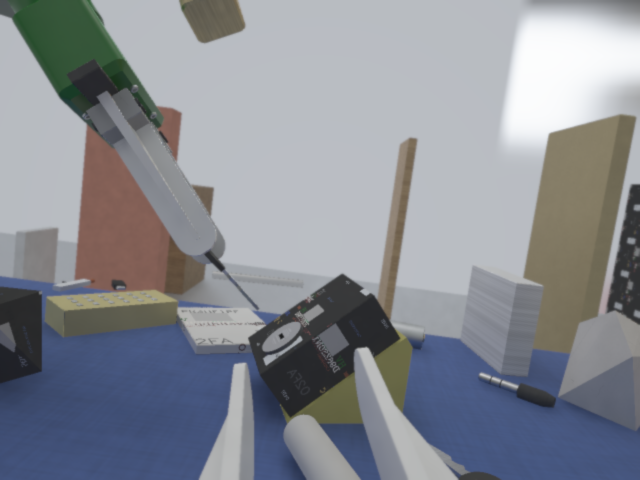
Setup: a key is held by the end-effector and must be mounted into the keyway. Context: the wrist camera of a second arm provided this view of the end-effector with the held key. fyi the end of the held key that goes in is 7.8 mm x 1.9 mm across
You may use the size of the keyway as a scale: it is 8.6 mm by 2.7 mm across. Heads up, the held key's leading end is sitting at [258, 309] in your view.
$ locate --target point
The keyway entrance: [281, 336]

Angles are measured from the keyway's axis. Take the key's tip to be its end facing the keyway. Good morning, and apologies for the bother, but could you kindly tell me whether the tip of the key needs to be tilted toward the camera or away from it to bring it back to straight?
Away
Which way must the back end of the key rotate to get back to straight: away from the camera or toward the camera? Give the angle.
Toward the camera, 12°
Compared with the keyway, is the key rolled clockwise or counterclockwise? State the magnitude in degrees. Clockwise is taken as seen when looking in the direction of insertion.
Can't tell exactly from this view: somewhere between 6° clockwise and 28° counterclockwise. A closer look or another angle would help.
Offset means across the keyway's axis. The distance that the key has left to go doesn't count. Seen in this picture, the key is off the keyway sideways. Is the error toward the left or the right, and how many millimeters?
Toward the left, 2.2 mm
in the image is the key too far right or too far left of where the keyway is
too far left
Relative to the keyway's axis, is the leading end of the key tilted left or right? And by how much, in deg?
7° right
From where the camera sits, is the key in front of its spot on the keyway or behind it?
in front
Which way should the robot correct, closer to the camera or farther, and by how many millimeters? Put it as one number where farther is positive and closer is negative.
+4.6 mm
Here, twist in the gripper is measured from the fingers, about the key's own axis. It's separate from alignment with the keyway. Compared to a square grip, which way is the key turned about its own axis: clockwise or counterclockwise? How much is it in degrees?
Hard to tell from this view: somewhere between 26° clockwise and 8° counterclockwise. I'd look again from closer, or from another side.
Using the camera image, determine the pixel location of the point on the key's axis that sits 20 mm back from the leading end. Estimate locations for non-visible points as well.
[235, 283]
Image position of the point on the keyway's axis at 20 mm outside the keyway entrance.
[263, 309]
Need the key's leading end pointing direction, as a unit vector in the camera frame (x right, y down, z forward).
[0.66, 0.75, 0.06]
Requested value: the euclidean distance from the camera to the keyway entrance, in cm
30.0 cm
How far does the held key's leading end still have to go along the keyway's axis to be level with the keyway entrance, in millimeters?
23.1 mm
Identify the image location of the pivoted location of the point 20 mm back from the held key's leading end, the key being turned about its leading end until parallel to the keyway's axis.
[239, 281]
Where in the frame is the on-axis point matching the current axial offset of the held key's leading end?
[260, 305]
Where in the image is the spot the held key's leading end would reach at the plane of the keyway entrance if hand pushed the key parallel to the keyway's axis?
[280, 340]
